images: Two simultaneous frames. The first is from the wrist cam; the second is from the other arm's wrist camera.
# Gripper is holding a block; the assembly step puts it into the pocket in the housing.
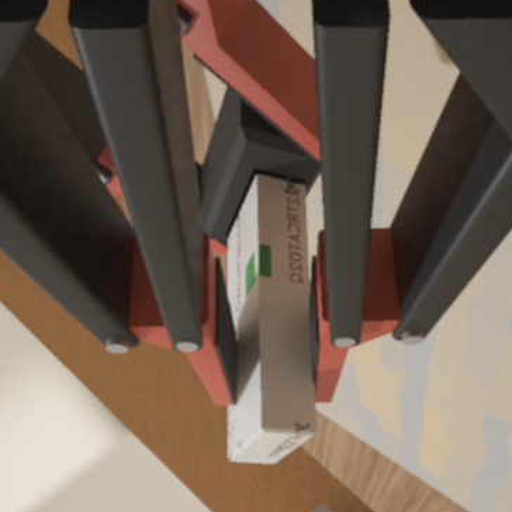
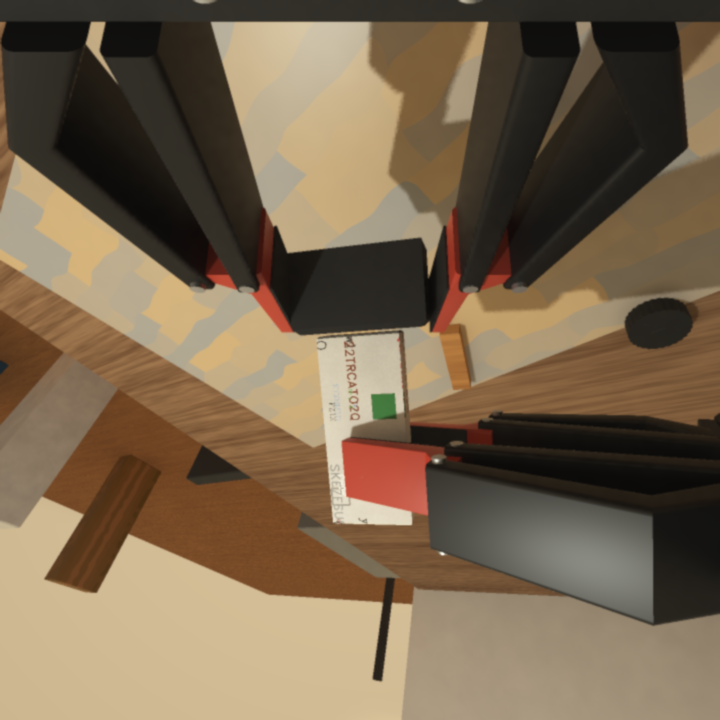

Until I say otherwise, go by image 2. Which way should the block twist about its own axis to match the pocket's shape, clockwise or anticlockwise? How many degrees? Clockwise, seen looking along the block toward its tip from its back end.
0°
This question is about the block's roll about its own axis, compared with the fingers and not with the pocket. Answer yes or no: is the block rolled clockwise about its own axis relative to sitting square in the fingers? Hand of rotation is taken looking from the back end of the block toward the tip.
Yes
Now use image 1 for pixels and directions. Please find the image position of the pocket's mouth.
[262, 209]
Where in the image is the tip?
[264, 212]
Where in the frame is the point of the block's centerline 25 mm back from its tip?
[265, 279]
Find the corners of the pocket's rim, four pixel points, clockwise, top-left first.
[254, 167], [306, 180], [270, 244], [224, 235]
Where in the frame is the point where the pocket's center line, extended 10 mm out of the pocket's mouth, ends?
[263, 236]
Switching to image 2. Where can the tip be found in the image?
[360, 333]
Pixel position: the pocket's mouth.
[359, 330]
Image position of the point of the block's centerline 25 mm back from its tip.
[365, 392]
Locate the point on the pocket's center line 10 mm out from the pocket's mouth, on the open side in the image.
[361, 354]
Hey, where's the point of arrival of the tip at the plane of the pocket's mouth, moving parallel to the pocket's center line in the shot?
[360, 330]
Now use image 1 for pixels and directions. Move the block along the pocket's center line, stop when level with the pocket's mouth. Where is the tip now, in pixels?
[264, 209]
